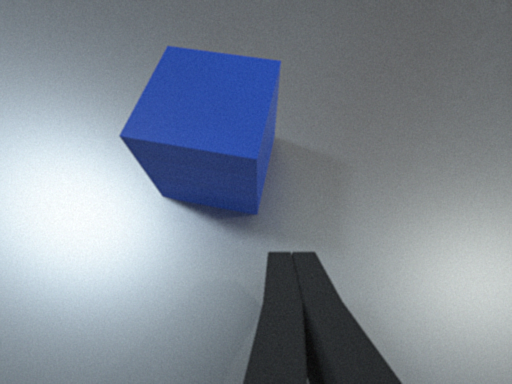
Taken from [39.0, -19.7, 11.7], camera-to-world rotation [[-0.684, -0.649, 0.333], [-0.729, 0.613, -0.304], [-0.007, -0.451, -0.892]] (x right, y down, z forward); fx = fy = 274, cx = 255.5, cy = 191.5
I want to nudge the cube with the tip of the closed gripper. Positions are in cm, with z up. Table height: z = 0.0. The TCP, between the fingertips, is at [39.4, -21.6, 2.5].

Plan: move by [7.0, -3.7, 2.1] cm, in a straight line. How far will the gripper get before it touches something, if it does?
About 2.8 cm

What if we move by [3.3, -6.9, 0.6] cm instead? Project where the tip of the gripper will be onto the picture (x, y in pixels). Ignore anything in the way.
[348, 99]

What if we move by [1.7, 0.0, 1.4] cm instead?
[255, 225]

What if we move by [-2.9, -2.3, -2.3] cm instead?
[379, 300]

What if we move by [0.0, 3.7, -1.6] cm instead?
[209, 361]
